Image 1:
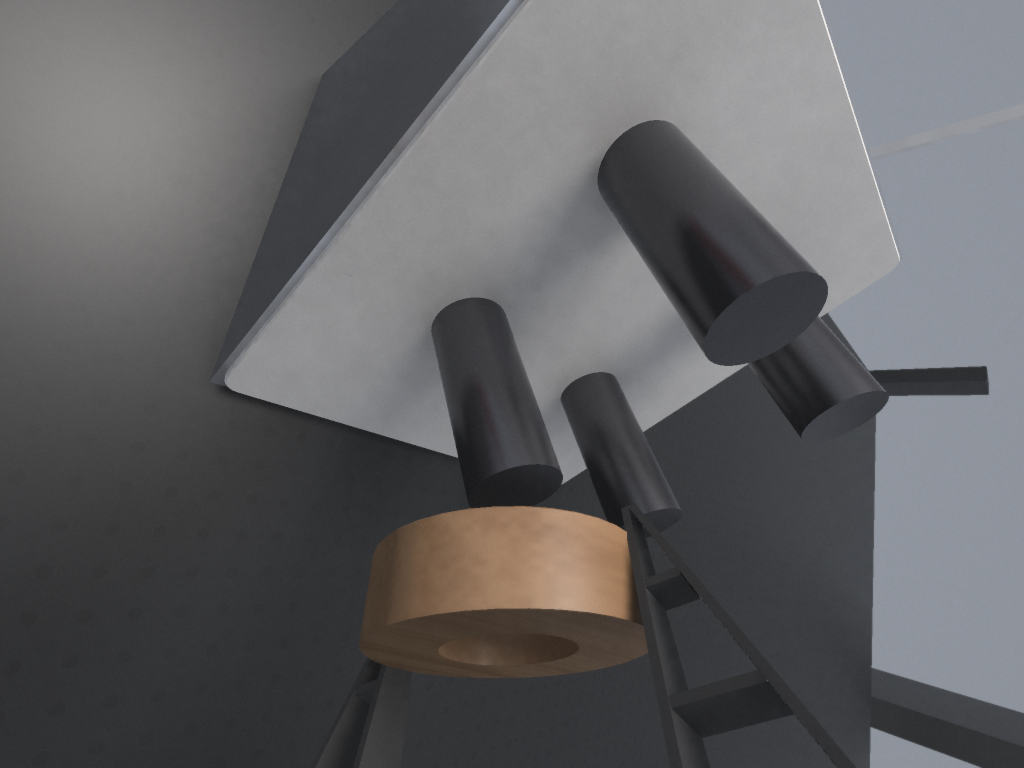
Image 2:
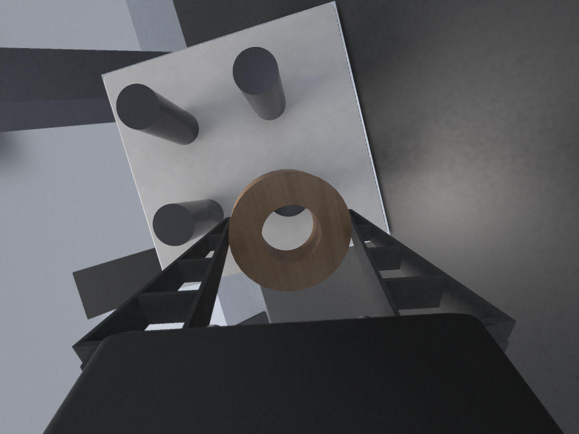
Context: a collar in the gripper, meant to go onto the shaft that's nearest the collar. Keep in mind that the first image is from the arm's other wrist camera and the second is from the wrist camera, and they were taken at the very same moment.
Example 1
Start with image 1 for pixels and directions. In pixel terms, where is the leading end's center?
(507, 564)
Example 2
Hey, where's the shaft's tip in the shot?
(516, 490)
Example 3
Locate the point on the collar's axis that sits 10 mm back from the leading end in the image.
(508, 614)
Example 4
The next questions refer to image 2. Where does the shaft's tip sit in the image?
(288, 194)
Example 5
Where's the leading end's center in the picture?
(287, 225)
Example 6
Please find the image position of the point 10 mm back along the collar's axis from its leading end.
(289, 230)
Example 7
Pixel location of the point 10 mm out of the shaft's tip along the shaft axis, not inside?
(286, 195)
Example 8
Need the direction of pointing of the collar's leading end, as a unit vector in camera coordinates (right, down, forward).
[-0.14, -0.23, 0.96]
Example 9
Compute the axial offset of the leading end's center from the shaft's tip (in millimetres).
22
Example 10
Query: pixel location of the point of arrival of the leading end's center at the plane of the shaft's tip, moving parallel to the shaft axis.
(289, 220)
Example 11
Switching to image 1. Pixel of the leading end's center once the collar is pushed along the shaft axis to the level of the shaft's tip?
(485, 474)
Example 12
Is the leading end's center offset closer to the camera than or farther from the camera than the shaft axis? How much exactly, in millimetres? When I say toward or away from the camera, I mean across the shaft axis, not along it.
13 mm closer
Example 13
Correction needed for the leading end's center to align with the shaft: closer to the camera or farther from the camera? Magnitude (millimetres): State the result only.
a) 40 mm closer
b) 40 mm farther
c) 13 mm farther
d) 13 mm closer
c
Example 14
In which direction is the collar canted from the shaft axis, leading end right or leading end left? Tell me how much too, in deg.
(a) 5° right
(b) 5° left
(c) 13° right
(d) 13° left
c
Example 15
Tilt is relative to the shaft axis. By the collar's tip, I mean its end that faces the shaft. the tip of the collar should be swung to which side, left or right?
left
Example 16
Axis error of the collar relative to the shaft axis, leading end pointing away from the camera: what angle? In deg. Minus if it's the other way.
+2
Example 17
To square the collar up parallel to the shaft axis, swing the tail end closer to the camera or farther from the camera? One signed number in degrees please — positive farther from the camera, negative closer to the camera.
+2
